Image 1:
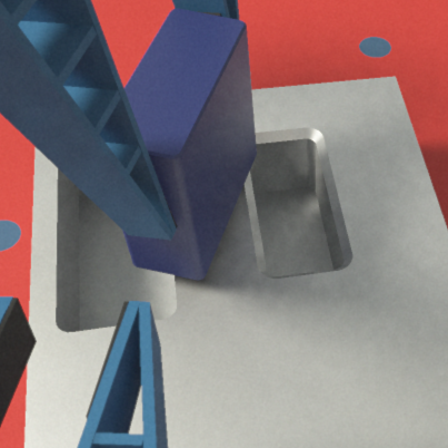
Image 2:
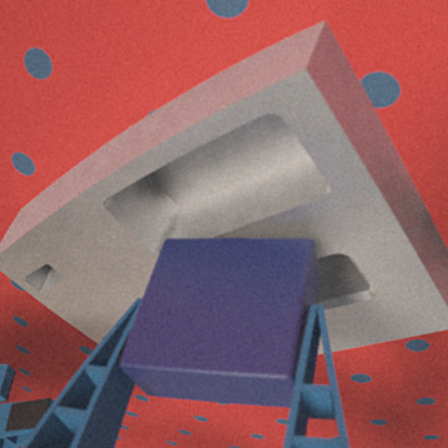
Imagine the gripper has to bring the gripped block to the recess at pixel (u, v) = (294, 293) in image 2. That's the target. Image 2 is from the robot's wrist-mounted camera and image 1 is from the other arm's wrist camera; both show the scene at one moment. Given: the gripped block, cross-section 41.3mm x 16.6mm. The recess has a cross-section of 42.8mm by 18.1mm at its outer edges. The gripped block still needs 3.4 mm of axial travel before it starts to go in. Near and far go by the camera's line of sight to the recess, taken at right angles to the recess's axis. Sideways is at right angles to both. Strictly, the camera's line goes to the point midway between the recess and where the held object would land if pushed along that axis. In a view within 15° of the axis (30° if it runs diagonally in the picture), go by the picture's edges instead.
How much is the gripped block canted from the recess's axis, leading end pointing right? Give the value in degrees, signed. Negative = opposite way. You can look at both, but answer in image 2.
0
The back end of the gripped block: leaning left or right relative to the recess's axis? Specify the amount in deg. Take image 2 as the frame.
0°
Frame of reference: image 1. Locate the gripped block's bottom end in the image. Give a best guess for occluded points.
(198, 205)
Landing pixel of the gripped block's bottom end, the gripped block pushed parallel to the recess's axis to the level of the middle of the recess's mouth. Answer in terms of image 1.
(200, 215)
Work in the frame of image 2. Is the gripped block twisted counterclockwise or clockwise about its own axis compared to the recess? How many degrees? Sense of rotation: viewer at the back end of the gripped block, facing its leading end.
24° clockwise
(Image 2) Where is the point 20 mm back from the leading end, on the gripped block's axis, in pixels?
(225, 321)
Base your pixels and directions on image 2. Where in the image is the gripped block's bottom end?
(242, 258)
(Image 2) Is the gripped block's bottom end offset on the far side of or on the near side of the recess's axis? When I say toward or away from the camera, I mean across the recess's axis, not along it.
near side
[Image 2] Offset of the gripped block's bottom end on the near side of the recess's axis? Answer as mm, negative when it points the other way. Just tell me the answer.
14.9
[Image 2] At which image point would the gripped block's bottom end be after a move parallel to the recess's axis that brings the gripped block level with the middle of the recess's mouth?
(244, 248)
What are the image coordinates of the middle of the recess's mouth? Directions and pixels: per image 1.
(292, 197)
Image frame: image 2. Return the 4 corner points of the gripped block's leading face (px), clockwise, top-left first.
(165, 238), (312, 238), (319, 277), (183, 275)
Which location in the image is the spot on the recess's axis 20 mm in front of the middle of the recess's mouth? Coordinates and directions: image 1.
(290, 137)
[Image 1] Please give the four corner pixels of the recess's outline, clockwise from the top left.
(244, 139), (314, 132), (346, 262), (267, 272)
